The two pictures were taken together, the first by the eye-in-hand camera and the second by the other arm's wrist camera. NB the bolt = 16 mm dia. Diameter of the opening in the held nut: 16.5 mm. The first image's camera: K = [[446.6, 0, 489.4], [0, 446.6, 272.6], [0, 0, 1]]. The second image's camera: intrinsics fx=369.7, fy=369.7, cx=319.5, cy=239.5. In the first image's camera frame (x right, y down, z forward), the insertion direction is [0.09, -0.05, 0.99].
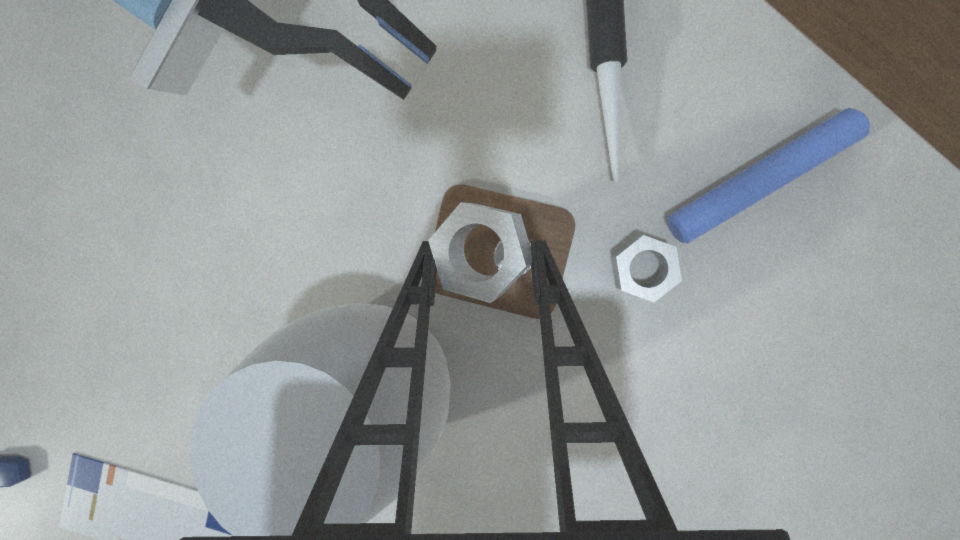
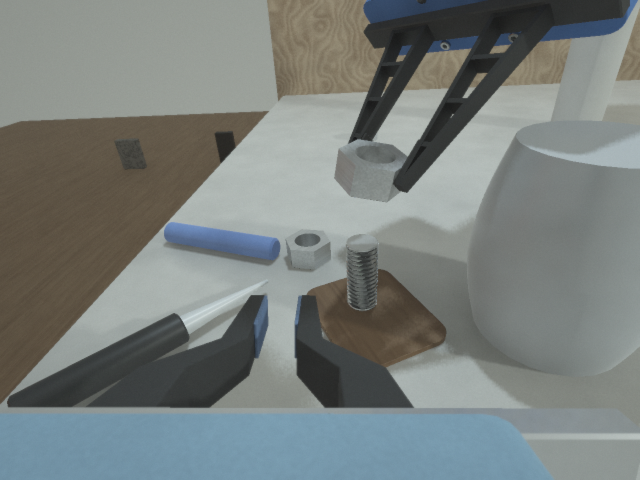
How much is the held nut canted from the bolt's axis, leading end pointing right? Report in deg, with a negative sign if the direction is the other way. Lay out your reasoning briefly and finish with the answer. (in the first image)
Leading end at (488, 249)
10 mm back along its center line: (479, 251)
If it were straight, that would be at (485, 249)
The difference has a component of 6.4 px left
At about 3.44 px/mm, that's 6.4 / 3.44 = 1.9 mm
Its rear end leans asin(1.9 / 10) = 11° that way, so its leading end points right
So: 11
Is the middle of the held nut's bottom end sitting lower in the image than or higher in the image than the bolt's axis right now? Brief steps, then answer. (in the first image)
Leading end at (488, 249), bolt at (514, 255)
Gap along the axis ≈ 32.4 mm
Pushed straight on, it lands at (496, 249)
Its miss has a component of 6.6 px up in the image
Scale that way ≈ 2.61 px/mm
Offset = 6.6 / 2.61 = 2.5 mm
So: higher
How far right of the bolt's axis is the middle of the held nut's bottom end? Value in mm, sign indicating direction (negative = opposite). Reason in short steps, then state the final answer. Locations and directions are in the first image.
Leading end at (488, 249), bolt at (514, 255)
Gap along the axis ≈ 32.4 mm
Pushed straight on, it lands at (496, 249)
Its miss has a component of 17.8 px left
Scale that way ≈ 2.61 px/mm
Offset = 17.8 / 2.61 = 6.8 mm
So: -6.8
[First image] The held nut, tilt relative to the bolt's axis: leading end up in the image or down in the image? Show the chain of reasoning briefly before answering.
Leading end at (488, 249)
10 mm back along its center line: (479, 251)
If it were straight, that would be at (485, 249)
The difference has a component of 2.5 px down in the image
At about 3.46 px/mm, that's 2.5 / 3.46 = 0.7 mm
Its rear end leans asin(0.7 / 10) = 4° that way, so its leading end points up in the image
So: up
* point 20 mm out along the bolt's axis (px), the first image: (512, 256)
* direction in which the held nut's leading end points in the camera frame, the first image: [0.27, -0.12, 0.95]
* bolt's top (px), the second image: (362, 241)
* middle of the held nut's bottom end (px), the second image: (368, 184)
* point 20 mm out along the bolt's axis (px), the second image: (362, 204)
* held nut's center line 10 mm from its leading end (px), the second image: (373, 162)
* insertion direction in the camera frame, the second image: [0.06, 0.85, 0.52]
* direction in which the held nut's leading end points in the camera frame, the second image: [-0.11, 0.79, 0.60]
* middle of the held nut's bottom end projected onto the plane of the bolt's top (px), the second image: (368, 249)
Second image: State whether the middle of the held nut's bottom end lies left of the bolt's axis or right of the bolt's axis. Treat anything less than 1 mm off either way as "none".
right
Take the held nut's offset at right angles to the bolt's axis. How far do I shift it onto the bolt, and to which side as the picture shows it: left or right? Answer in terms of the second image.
2.8 mm to the left
